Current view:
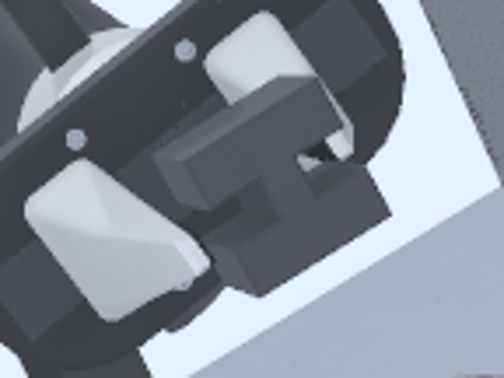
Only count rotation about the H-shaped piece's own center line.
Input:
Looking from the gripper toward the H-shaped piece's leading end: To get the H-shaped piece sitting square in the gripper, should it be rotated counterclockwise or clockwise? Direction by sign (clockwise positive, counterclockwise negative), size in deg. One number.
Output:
7
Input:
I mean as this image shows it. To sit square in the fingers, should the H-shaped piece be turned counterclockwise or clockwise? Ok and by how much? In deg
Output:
Counterclockwise, 7°
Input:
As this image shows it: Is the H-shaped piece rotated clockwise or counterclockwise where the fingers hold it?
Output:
Clockwise
